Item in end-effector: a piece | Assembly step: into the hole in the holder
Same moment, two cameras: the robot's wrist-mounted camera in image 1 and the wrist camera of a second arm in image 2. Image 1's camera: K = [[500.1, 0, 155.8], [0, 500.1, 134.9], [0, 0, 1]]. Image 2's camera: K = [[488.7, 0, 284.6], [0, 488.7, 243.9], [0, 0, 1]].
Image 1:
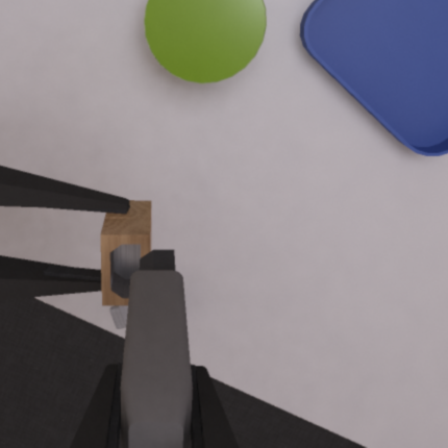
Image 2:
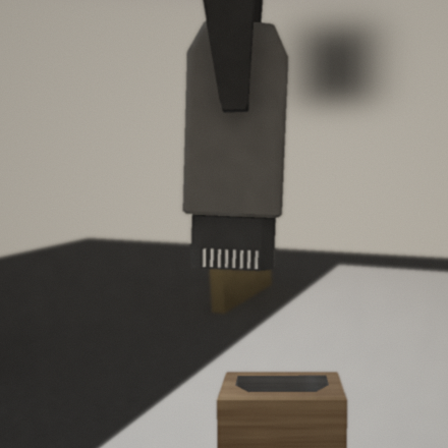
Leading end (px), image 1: (156, 279)
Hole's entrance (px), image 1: (125, 271)
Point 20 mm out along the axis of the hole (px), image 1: (120, 313)
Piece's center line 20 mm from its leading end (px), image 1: (156, 335)
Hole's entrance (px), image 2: (282, 383)
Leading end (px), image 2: (232, 267)
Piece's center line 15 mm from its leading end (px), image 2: (234, 194)
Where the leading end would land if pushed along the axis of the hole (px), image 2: (233, 367)
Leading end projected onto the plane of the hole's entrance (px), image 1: (157, 240)
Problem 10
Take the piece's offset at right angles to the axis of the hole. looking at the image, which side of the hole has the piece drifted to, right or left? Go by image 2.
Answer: left
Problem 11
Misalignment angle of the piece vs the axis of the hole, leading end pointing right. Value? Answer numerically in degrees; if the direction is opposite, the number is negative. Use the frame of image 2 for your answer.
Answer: -2
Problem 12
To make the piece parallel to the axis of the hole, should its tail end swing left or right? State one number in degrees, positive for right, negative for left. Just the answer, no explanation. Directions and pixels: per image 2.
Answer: -2
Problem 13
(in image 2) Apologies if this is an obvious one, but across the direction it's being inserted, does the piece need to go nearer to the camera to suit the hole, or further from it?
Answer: nearer
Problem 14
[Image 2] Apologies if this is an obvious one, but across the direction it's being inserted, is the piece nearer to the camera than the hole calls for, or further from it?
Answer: further
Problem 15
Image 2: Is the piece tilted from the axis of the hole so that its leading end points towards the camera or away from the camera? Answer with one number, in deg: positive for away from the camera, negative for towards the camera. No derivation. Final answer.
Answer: 0
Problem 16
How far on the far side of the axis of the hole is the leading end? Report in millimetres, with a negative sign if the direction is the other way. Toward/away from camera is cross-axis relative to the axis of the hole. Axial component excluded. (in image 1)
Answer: -10.8
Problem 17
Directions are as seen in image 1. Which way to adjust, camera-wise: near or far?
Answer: Far.
